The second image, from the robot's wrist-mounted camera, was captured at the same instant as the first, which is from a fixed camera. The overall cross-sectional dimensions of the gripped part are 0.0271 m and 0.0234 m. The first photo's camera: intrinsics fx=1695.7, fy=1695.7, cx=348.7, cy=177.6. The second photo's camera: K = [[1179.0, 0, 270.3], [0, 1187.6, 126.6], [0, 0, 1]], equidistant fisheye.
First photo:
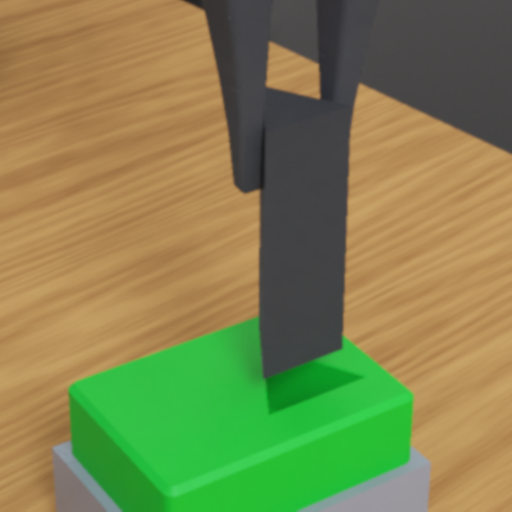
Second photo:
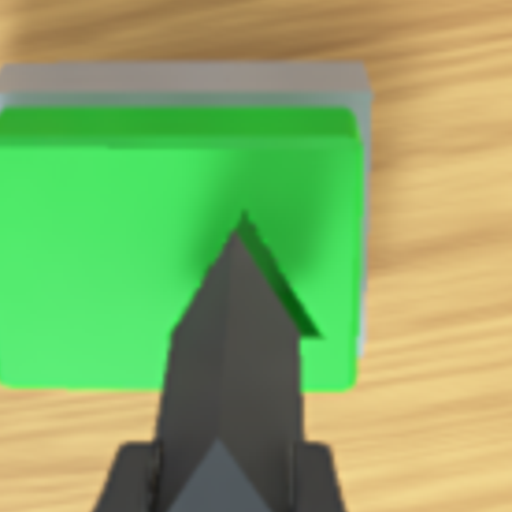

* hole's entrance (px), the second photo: (245, 297)
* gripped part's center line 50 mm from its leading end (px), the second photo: (226, 428)
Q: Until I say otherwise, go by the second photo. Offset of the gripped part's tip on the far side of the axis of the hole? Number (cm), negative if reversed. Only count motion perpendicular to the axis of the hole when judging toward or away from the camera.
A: -0.31
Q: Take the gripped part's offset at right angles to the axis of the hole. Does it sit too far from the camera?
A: No.
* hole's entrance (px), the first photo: (299, 377)
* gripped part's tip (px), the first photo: (288, 350)
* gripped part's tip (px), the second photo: (235, 300)
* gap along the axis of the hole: 0.82 cm
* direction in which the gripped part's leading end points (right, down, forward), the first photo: [-0.03, 0.87, 0.49]
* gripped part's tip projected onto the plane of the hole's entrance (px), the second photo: (236, 283)
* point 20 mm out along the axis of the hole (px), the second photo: (243, 340)
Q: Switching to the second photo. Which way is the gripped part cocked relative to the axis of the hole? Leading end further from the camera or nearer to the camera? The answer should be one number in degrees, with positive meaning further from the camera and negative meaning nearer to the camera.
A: 0
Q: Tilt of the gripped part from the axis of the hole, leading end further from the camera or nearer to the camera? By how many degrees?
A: 0°
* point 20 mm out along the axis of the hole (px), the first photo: (300, 319)
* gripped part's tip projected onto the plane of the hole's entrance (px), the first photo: (287, 374)
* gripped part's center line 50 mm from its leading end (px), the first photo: (290, 198)
